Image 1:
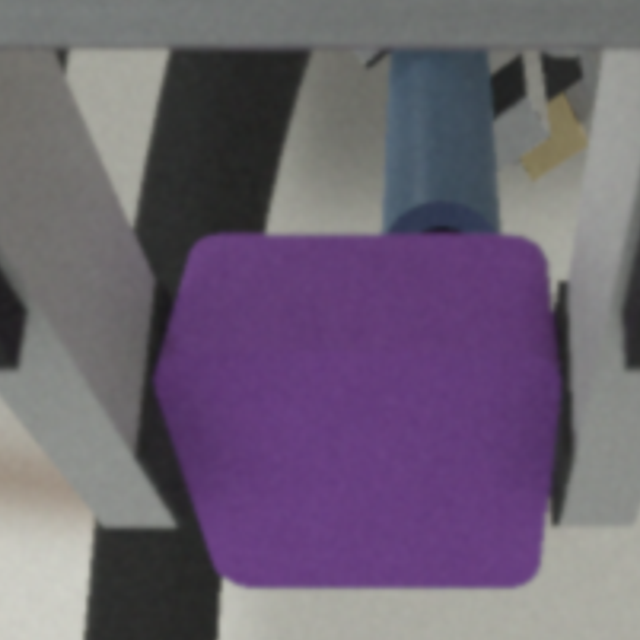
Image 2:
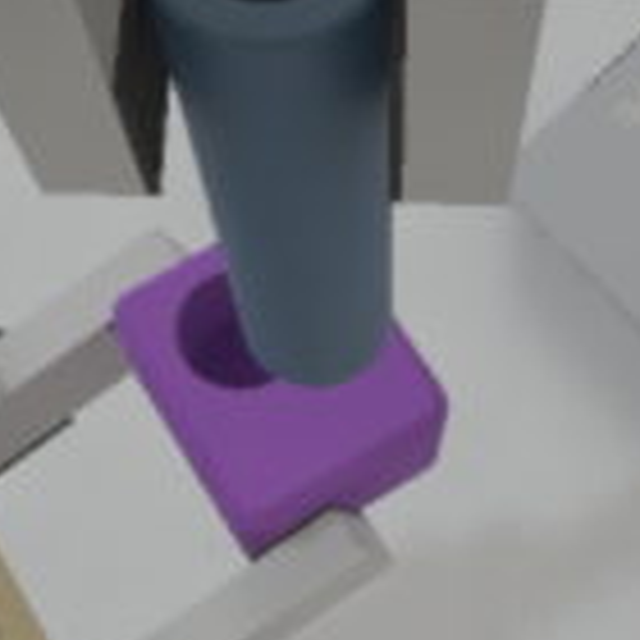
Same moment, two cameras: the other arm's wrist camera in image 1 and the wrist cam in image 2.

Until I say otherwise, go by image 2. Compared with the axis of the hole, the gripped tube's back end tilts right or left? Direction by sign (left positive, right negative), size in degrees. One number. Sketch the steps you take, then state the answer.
Tip at (317, 317)
50 mm back along its center line: (289, 113)
If it were straight, that would be at (305, 113)
The difference has a component of 15.4 px left
At about 10.52 px/mm, that's 15.4 / 10.52 = 1.5 mm
Its back end leans asin(1.5 / 50) = 2° that way, so its tip points right
Answer: 2
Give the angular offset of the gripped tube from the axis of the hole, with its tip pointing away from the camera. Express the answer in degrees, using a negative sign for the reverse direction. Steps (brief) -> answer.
If it were straight, the gripped tube would be seen about 23° from end-on
It's seen about 23° from end-on
Its back end leans 23 - 23 = 0°
Answer: 0
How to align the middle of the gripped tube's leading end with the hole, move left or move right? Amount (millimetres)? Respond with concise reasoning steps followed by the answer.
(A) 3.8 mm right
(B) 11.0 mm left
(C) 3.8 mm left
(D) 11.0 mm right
Tip at (317, 317), hole at (240, 328)
Gap along the axis ≈ 28.7 mm
Pushed straight in, it lands at (321, 390)
Its miss has a component of 71.5 px right
Scale that way ≈ 6.51 px/mm
Offset = 71.5 / 6.51 = 11.0 mm
Answer: B
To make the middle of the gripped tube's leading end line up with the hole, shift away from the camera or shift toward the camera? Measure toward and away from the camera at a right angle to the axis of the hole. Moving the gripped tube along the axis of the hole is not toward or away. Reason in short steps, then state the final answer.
Image 2: tip at (317, 317), hole at (240, 328)
Image 1: tip at (441, 263), hole at (328, 344)
Let g be the gap along the axis, d the offset away from image 2's camera, and s the offset to the right in image 2
s ≈ 11.0 mm
In image 2 it looks -0.5 mm out along the axis: 0.39 g + 0.92 d - 0.06 s = -0.5
In image 1 it looks 15.3 mm out along the axis: 0.58 g - 0.48 d - 0.65 s = 15.3
Solving: g = 28.8 mm, d = -12.0 mm
Answer: Away
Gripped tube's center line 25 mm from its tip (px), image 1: (440, 178)
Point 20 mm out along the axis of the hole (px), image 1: (338, 261)
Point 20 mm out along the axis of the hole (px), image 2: (229, 274)
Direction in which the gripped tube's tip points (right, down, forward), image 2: [-0.02, 0.29, 0.96]
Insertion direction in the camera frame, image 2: [-0.05, 0.28, 0.96]
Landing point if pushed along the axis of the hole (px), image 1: (439, 377)
